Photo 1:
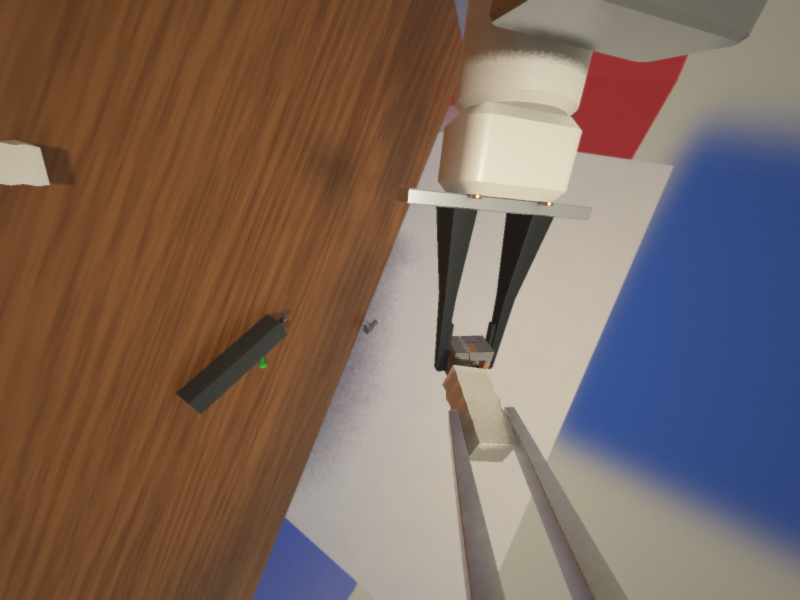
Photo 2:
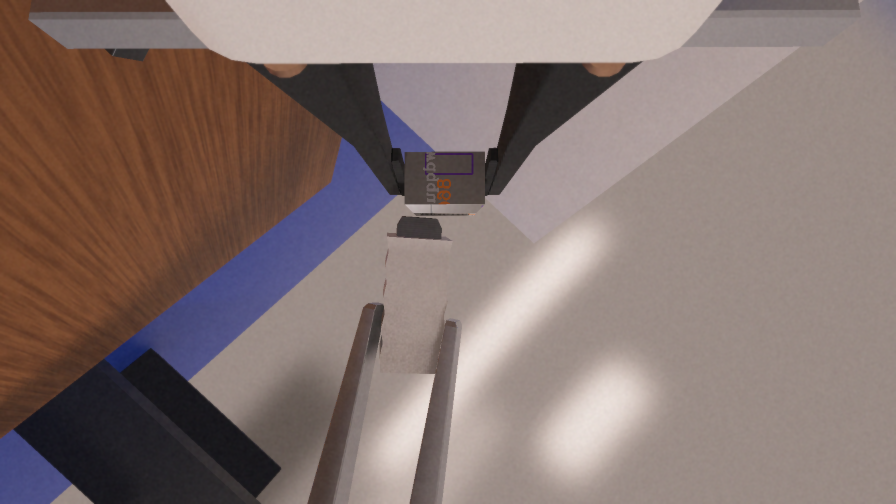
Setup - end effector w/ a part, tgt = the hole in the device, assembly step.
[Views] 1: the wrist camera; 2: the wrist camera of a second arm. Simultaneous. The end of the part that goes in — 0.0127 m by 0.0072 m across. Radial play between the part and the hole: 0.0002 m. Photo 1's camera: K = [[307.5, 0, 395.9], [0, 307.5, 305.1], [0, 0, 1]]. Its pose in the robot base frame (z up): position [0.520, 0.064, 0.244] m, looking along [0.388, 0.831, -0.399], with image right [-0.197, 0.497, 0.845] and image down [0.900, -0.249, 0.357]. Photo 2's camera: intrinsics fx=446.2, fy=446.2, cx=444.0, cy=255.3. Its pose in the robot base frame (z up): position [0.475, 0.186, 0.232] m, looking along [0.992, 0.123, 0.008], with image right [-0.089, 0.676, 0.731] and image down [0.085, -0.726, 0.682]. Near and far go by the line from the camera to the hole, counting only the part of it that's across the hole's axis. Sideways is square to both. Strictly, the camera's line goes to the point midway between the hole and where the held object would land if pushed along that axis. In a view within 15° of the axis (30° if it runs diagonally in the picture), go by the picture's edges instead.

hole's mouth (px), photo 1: (472, 367)
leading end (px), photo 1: (461, 368)
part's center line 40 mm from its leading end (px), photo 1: (487, 441)
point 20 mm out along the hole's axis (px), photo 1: (490, 396)
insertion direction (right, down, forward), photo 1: [-0.20, -0.52, 0.83]
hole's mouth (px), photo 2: (444, 214)
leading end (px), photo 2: (419, 217)
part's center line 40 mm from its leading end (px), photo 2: (410, 349)
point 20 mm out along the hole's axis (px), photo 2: (444, 282)
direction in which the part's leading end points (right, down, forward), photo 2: [0.08, -0.99, -0.12]
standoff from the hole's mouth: 0.9 mm
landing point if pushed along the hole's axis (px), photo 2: (419, 214)
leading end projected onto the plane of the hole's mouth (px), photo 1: (460, 367)

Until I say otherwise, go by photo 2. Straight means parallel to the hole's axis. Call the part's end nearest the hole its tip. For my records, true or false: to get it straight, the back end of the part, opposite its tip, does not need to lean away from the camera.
True

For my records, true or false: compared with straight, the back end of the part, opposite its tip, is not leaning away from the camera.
False

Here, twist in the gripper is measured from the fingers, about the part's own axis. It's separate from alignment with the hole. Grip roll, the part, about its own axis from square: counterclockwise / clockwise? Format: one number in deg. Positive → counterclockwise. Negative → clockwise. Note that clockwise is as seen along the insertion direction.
-20

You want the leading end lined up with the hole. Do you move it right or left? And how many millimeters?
right, 7.3 mm

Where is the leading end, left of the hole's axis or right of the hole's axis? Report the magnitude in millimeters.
left, 7.3 mm

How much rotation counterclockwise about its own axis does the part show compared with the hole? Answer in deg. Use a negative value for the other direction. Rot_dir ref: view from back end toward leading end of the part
-8

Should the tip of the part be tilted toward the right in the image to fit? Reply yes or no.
no
